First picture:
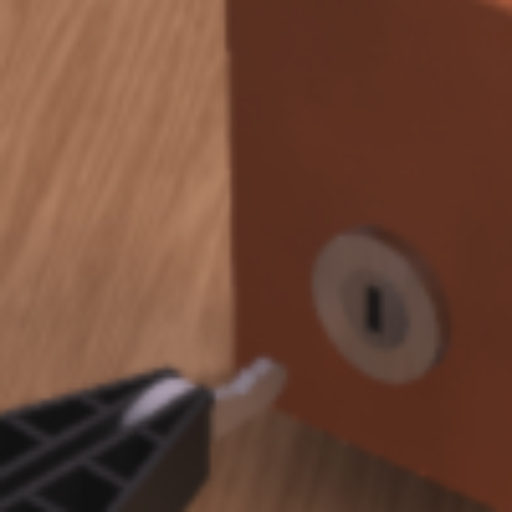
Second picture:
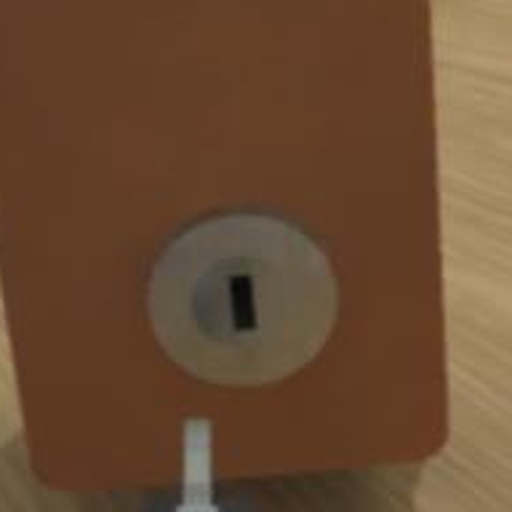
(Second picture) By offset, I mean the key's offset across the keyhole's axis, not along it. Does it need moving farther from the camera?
No.

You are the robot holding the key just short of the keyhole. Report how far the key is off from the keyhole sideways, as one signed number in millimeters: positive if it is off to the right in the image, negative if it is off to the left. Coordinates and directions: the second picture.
-6.5 mm

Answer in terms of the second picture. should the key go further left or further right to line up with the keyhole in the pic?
further right

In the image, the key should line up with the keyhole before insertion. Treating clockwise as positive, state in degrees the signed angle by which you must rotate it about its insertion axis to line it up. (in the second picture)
-5.8°
